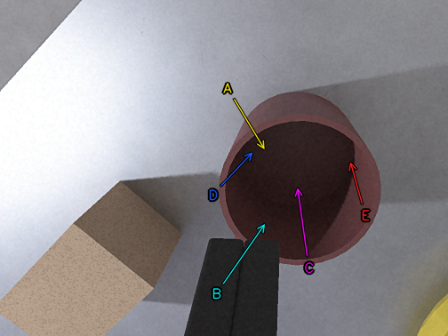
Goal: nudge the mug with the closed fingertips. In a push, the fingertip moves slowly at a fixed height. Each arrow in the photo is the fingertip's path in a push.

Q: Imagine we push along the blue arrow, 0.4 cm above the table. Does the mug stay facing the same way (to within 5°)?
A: No.
